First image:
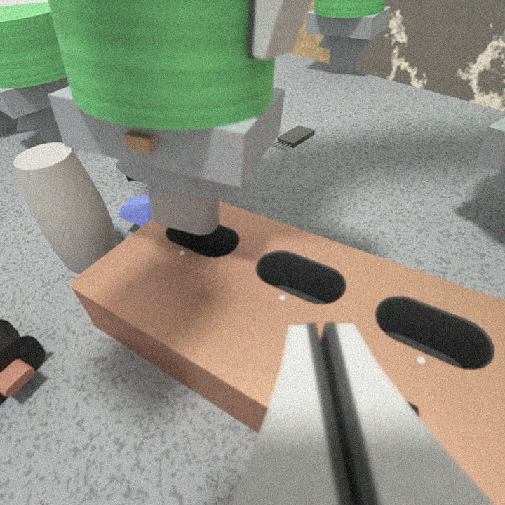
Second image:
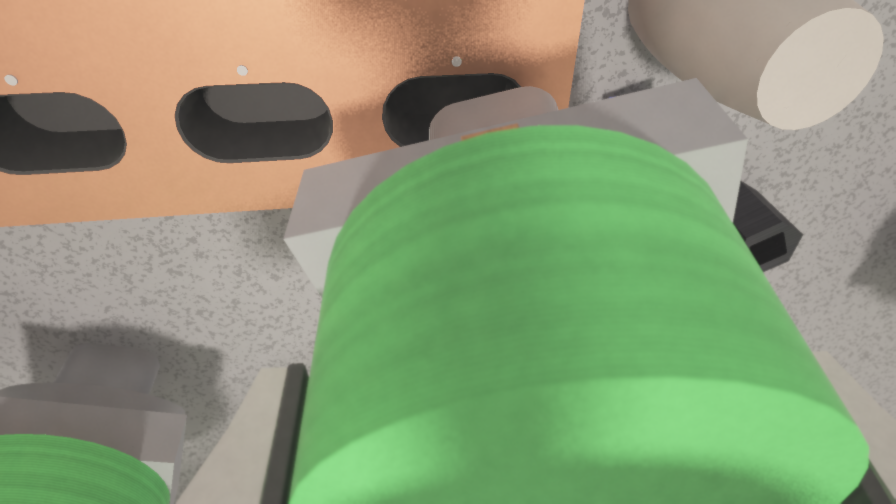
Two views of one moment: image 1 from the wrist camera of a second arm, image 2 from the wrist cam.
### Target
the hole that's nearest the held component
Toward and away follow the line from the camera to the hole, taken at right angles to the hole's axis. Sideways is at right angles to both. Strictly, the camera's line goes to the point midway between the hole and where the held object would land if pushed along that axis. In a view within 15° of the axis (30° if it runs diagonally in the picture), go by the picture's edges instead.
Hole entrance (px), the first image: (201, 235)
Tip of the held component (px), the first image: (185, 220)
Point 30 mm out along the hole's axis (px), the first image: (187, 167)
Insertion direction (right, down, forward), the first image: [0.06, 0.72, 0.69]
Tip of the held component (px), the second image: (492, 120)
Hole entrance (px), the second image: (455, 114)
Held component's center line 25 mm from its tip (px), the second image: (505, 195)
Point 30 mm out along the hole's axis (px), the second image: (478, 187)
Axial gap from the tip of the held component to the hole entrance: 4.7 mm
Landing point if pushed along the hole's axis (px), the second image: (488, 111)
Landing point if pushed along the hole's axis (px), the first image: (187, 230)

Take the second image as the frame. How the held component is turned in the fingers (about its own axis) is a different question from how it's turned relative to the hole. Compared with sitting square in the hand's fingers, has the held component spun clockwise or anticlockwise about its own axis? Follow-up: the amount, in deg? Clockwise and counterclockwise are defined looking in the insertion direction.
14 degrees anticlockwise

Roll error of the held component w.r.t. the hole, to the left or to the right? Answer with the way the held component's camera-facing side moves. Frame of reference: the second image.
Left

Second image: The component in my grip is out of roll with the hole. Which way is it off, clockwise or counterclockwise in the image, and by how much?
Counterclockwise, by 14°.

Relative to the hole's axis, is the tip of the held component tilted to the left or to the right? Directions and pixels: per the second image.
Right

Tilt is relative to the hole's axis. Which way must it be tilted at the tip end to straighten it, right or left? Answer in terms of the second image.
left

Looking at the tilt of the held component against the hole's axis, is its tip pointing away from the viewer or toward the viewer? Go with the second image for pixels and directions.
Toward

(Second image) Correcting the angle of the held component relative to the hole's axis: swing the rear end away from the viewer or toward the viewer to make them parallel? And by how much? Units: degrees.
4 degrees toward

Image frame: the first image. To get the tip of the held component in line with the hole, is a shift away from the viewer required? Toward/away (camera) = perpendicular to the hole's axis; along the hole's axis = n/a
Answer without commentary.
No
